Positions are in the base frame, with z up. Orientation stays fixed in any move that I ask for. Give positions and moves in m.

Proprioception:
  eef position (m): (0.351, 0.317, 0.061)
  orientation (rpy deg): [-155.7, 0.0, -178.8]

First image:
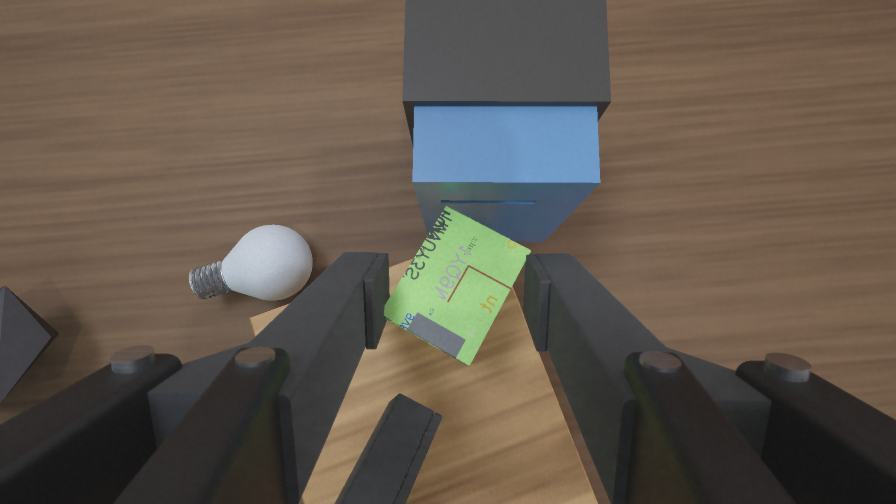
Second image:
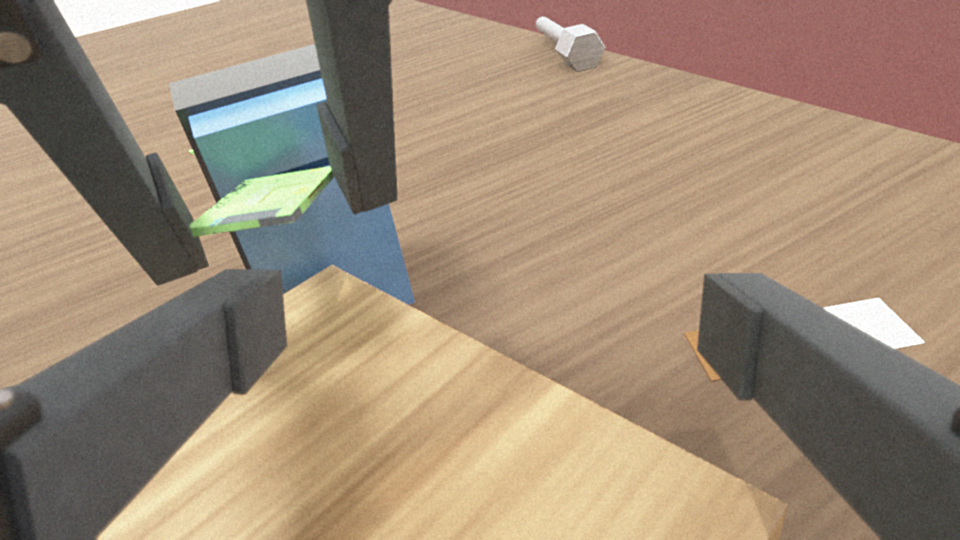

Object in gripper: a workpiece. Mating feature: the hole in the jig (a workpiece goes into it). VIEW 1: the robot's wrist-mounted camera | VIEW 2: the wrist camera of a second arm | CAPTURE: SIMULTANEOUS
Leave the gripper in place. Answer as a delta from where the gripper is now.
(0.000, 0.000, 0.000)
